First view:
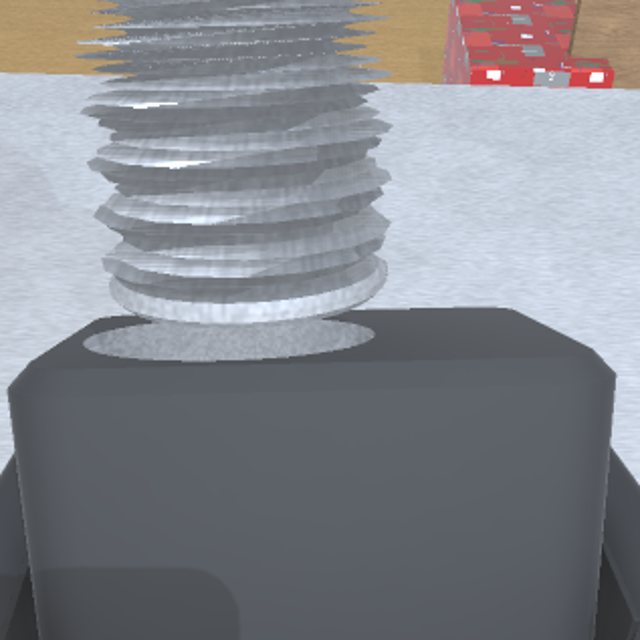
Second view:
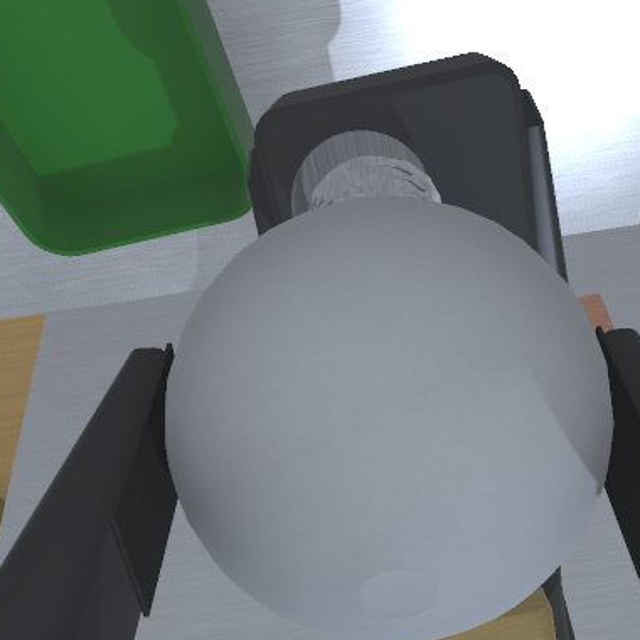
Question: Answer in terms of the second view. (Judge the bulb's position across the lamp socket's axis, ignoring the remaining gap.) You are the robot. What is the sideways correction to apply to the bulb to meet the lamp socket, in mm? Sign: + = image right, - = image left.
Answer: -2.4 mm

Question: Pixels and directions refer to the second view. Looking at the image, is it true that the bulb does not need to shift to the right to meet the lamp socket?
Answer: Yes

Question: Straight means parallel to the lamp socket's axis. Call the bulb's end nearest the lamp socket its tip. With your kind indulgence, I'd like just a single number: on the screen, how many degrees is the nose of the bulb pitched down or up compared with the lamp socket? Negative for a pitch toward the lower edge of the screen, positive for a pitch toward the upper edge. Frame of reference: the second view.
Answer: +10°

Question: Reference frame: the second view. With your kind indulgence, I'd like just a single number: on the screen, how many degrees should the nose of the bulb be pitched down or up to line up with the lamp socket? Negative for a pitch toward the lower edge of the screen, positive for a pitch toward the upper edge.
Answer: -10°

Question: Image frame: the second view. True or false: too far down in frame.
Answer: True

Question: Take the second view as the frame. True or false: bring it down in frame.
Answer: False
